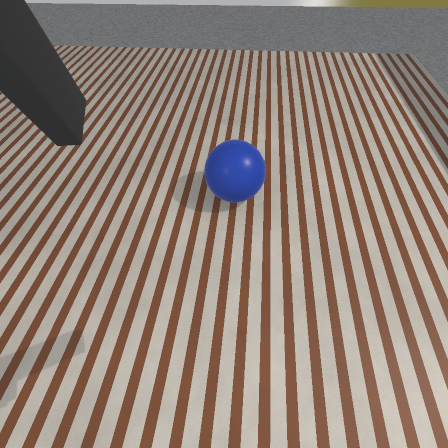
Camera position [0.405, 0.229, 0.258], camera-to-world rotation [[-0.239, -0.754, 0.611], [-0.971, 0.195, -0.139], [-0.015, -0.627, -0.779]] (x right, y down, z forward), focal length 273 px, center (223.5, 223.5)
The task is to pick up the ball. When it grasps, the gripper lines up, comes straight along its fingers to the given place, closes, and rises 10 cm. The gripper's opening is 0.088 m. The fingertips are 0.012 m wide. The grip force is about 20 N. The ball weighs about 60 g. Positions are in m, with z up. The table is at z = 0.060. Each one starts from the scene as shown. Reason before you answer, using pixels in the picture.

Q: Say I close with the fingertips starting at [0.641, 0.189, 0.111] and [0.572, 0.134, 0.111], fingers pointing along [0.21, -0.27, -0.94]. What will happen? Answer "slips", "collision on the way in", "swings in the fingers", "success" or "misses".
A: Open fingertips: [208, 126] and [288, 161]
Their height above the table: 0.051 m
Way in: clear.
The fingers overlap it by 0.007 m from their tips.
They meet a corner or a slope.
That's too steep for friction to hold.
Answer: slips

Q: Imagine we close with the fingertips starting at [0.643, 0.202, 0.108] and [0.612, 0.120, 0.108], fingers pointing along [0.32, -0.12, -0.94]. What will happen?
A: Open fingertips: [194, 130] and [285, 135]
Their height above the table: 0.048 m
Way in: clear.
Between the pads: nothing. They close 0.004 m to the side of it.
Answer: The fingers miss it, and close on air.

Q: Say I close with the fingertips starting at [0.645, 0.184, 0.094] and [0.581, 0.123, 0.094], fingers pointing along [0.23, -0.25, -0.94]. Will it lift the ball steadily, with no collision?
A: Open fingertips: [212, 139] and [292, 168]
Their height above the table: 0.034 m
Way in: clear.
The fingers overlap it by 0.025 m from their tips.
They meet a corner or a slope.
That's too steep for friction to hold.
Answer: No.

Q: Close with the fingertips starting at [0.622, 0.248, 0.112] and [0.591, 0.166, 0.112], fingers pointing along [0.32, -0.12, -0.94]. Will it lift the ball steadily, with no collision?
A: Open fingertips: [147, 147] and [245, 152]
Their height above the table: 0.052 m
Way in: a finger hits the ball at [245, 155].
Answer: No

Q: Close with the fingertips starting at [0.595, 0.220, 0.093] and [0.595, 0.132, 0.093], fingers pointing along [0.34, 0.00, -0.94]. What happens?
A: Open fingertips: [185, 177] and [277, 161]
Their height above the table: 0.033 m
Way in: clear.
The fingers overlap it by 0.024 m from their tips.
Width at the pads: 0.056 m
Once gripped, the pads press on it about 10° from head-on.
Weight: about 60 g
Center of mass: [234, 171]
The pads can hold that.
Answer: It's held firmly, and lifts cleanly.

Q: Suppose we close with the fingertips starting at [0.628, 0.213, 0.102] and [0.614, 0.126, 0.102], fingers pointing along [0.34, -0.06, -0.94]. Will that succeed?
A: Open fingertips: [186, 146] and [277, 141]
Their height above the table: 0.042 m
Way in: clear.
The fingers overlap it by 0.014 m from their tips.
They meet a corner or a slope.
That's too steep for friction to hold.
Answer: No.

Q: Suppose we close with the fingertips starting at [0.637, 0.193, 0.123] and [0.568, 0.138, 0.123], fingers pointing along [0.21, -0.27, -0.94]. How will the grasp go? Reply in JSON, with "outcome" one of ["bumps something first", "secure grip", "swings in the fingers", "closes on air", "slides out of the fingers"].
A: Open fingertips: [203, 118] and [287, 153]
Their height above the table: 0.063 m
Way in: clear.
Between the pads: nothing. They close 0.004 m short of it.
Answer: {"outcome": "closes on air"}
